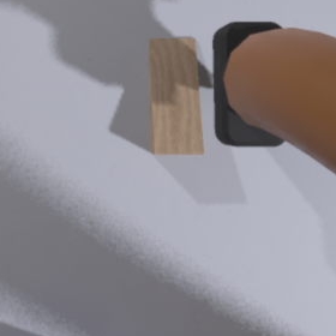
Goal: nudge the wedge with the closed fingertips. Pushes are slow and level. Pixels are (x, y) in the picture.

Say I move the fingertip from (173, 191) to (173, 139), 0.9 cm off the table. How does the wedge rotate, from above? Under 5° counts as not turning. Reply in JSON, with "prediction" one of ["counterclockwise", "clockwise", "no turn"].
{"prediction": "no turn"}

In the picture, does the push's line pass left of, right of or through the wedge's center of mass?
Through it

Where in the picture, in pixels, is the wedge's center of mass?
(174, 111)
